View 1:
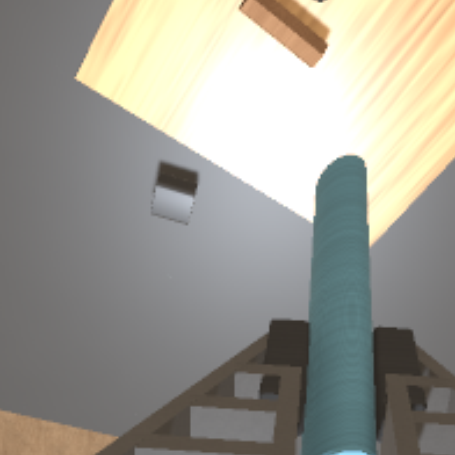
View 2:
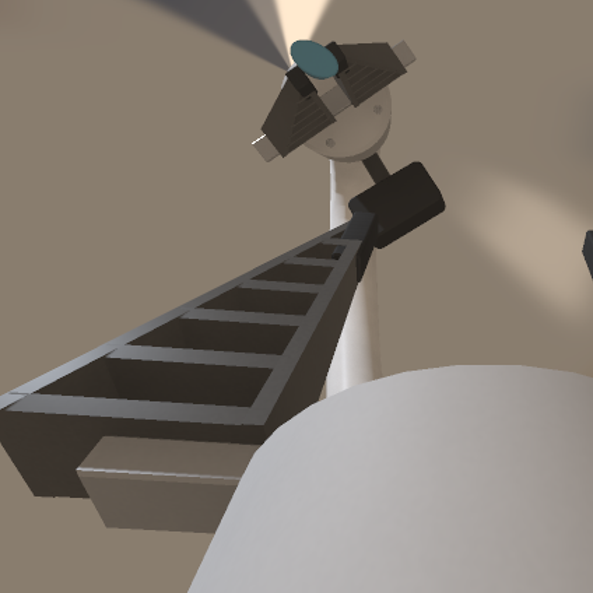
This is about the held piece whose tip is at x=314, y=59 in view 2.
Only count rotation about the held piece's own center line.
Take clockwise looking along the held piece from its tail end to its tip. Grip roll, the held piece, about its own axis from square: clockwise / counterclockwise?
clockwise

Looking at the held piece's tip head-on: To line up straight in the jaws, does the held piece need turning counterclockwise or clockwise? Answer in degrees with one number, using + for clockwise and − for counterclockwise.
29

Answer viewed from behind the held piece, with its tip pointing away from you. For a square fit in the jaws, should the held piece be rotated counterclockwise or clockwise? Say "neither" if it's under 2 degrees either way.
counterclockwise

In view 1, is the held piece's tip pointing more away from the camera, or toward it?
away

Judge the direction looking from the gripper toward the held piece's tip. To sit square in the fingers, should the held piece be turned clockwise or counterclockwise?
counterclockwise

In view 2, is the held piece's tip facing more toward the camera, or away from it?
toward
